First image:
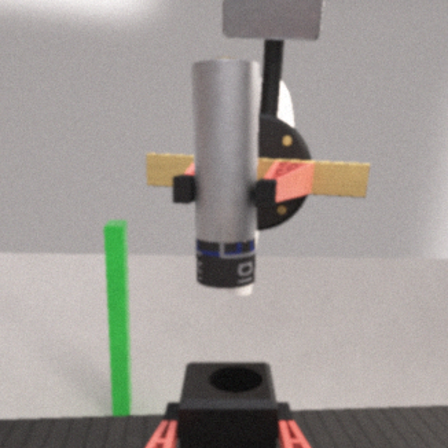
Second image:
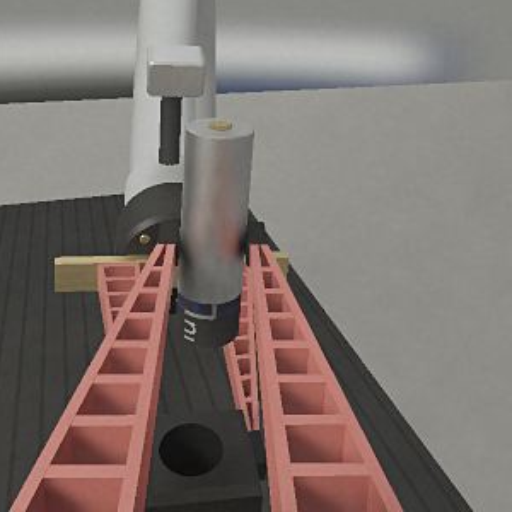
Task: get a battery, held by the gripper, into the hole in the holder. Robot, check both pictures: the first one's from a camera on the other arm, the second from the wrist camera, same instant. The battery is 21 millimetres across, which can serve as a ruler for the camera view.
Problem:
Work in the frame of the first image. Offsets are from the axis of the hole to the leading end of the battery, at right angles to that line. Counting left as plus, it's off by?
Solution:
3.8 mm

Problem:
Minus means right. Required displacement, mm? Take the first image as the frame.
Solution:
-3.8 mm

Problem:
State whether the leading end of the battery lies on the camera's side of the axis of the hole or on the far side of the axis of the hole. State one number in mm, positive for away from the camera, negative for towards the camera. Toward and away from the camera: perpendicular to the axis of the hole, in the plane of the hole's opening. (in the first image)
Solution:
-5.4

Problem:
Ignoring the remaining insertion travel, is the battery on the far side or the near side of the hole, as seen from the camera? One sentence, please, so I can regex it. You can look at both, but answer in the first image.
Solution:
It is on the near side.

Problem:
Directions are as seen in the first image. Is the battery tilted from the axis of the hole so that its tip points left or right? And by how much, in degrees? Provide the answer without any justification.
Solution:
0 deg
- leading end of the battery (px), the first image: x=225, y=280
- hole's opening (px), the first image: x=235, y=378
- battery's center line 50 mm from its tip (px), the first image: x=225, y=132
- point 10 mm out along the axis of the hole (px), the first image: x=235, y=356
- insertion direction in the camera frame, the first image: [0.00, 0.94, 0.34]
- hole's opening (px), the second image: x=191, y=448
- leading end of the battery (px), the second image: x=207, y=328
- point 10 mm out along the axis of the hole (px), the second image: x=192, y=424
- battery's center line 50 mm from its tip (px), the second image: x=216, y=188
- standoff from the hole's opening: 42.8 mm
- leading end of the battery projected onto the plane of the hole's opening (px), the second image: x=200, y=435
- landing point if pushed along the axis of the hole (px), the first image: x=226, y=385

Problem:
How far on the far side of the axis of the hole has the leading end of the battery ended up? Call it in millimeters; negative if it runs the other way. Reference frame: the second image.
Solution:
5.9

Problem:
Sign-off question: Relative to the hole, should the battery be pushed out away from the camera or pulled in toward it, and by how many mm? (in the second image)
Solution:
In toward the camera, 5.9 mm
